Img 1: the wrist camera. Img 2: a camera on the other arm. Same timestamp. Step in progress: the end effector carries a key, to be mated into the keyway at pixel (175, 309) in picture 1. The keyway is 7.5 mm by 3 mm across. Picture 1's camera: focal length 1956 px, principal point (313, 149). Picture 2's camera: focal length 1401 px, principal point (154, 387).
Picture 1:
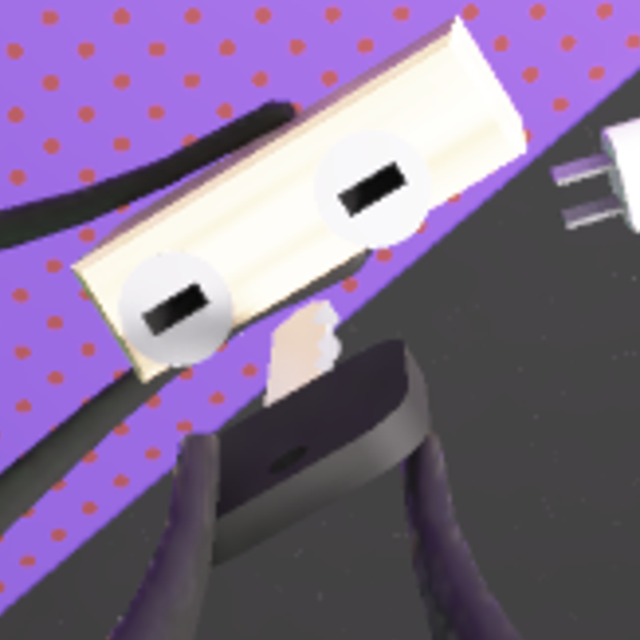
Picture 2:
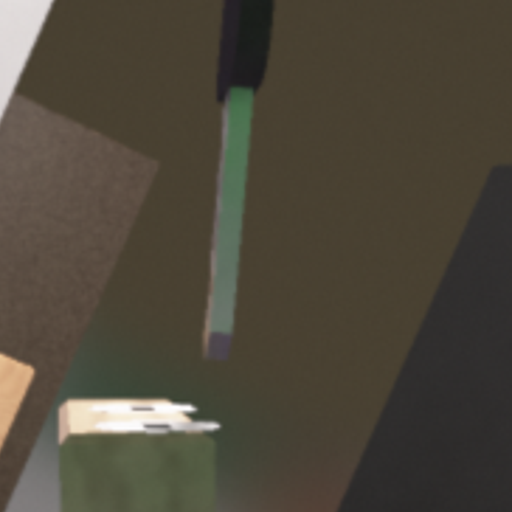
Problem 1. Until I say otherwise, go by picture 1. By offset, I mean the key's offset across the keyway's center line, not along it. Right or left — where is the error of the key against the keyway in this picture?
Right
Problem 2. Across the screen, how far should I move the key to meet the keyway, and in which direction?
15.5 mm to the left
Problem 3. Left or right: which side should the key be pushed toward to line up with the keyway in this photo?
left
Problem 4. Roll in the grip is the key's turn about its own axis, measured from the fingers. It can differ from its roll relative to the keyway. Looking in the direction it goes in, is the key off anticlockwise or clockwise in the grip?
anticlockwise
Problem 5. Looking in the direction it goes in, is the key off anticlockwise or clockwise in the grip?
anticlockwise
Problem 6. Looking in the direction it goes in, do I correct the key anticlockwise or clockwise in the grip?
clockwise
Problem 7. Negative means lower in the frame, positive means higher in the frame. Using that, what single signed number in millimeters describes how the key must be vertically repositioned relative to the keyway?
-0.7 mm
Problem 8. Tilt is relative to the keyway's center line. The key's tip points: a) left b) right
a
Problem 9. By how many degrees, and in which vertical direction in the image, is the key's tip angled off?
4° up
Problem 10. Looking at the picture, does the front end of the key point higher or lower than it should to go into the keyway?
higher
